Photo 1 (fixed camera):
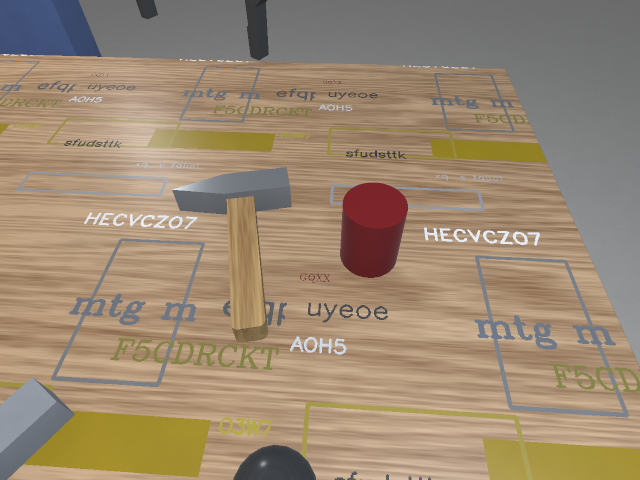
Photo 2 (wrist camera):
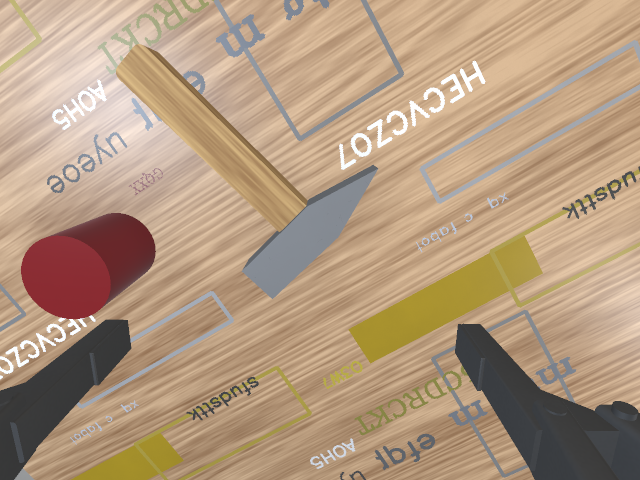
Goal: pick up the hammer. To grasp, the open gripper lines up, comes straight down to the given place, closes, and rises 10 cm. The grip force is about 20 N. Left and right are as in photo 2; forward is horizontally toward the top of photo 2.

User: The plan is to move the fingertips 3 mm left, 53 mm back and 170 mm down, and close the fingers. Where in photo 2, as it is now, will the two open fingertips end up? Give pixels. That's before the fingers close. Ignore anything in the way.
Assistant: (237, 287) and (376, 289)

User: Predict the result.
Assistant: A finger catches its edge, and pushes it aside.
